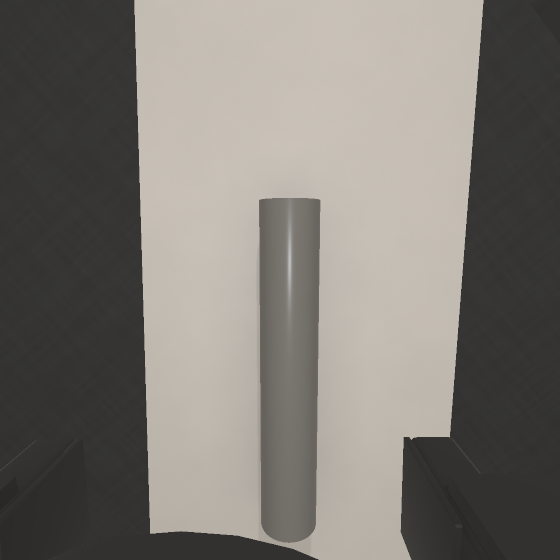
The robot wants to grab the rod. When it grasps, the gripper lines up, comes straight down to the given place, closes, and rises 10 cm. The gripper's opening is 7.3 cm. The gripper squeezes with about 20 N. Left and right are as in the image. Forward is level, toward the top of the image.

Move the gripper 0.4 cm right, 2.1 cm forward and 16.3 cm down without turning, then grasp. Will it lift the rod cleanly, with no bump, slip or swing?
Yes
